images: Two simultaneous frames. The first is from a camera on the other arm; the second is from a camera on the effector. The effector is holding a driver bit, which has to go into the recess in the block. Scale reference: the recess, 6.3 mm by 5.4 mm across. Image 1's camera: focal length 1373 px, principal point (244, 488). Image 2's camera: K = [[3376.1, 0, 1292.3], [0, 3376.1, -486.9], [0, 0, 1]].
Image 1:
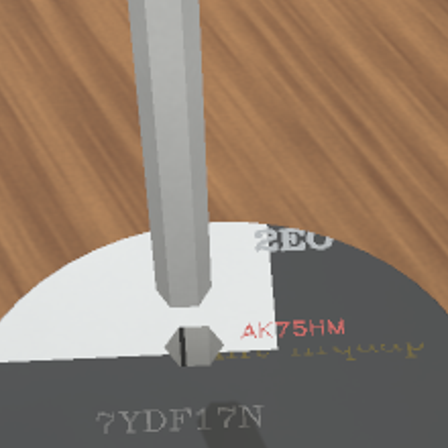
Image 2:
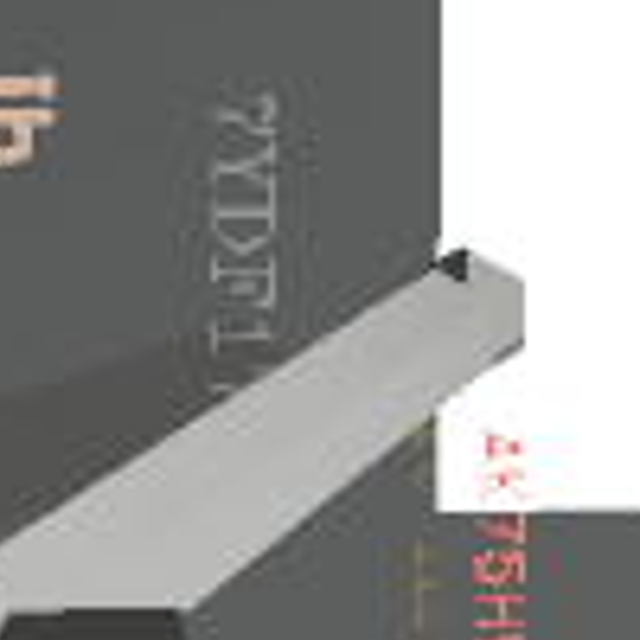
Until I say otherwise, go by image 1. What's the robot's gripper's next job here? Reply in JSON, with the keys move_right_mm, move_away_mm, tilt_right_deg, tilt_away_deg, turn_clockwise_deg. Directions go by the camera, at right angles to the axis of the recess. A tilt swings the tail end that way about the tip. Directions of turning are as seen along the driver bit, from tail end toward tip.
{"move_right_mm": 0.7, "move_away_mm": -0.4, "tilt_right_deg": 0, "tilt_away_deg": 4, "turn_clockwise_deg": 0}
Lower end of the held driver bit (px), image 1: (183, 290)
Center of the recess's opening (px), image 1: (194, 346)
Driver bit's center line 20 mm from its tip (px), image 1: (173, 142)
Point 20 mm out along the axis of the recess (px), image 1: (184, 202)
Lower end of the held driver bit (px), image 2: (437, 333)
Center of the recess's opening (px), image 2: (462, 315)
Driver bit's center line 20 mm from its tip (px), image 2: (295, 434)
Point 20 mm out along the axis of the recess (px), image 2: (368, 407)
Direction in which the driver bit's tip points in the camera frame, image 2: [0.01, 0.06, 1.00]
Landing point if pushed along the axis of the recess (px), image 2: (471, 300)
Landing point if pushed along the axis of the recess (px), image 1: (187, 343)
